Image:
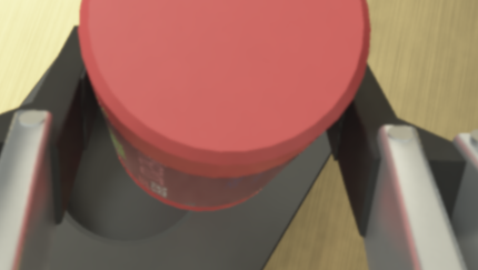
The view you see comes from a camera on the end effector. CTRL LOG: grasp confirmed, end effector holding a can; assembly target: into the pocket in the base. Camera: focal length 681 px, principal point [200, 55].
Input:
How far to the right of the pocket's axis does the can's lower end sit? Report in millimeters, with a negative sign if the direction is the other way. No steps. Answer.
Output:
27.7

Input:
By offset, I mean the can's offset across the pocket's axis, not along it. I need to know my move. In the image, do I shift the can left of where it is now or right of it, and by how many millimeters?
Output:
Left of it, 27.7 mm

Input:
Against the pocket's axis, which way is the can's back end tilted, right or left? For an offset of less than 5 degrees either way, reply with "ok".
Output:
ok

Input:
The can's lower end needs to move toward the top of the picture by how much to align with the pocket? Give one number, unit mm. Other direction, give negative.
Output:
-0.4
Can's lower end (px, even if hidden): [201, 120]
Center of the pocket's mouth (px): [128, 160]
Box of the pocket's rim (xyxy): [50, 85, 206, 240]
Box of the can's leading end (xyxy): [118, 41, 283, 204]
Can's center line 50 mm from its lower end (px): [213, 72]
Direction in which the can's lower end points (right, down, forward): [-0.05, 0.31, 0.95]
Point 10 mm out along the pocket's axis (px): [126, 155]

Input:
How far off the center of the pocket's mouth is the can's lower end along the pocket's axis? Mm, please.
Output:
Unclear from nearly end-on: roughly 65 to 94 mm. A look from the side would help.
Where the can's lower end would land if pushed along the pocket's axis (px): [197, 159]
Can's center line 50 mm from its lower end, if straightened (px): [206, 72]
